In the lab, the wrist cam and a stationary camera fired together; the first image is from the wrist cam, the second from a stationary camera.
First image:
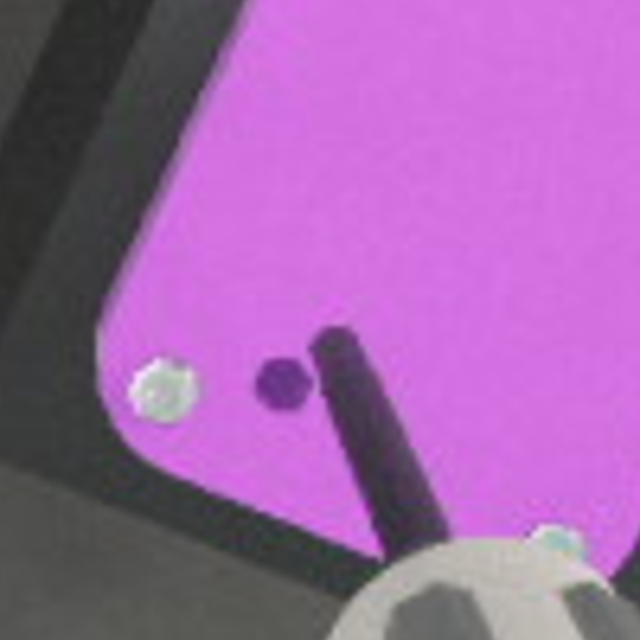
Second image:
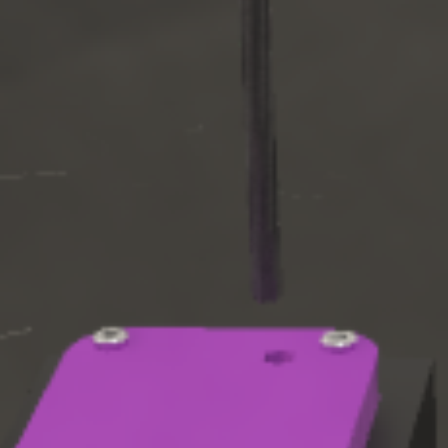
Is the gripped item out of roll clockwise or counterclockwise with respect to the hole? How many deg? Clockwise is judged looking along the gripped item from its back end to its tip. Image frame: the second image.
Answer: Can't tell exactly from this view: probably between 23 degrees clockwise and 6 degrees counterclockwise. I'd look again from closer, or from another side.
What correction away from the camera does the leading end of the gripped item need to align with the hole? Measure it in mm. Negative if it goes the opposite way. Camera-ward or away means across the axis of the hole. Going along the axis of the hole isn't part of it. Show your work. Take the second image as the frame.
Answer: The second image: tip at [267, 297], hole at [279, 357]
The first image: tip at [335, 350], hole at [282, 385]
Let g be the gap along the axis, d the offset away from the second image's camera, and s the offset to the right in the second image
s ≈ -1.2 mm
In the second image it looks 7.6 mm out along the axis: 0.91 g + 0.41 d = 7.6
In the first image it looks -1.2 mm out along the axis: 0.27 g + 0.81 d - 0.52 s = -1.2
Solving: g = 11.0 mm, d = -5.9 mm
Final answer: 5.9
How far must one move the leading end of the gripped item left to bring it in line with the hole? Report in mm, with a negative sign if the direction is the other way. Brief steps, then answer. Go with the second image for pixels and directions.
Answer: Tip at [267, 297], hole at [279, 357]
Gap along the axis ≈ 11.0 mm
Pushed straight in, it lands at [271, 376]
Its miss has a component of 9.0 px left
Scale that way ≈ 7.67 px/mm
Offset = 9.0 / 7.67 = 1.2 mm
Final answer: -1.2
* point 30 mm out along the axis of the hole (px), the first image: [324, 509]
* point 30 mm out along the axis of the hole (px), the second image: [269, 143]
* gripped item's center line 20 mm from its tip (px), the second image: [260, 153]
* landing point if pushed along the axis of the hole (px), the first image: [319, 312]
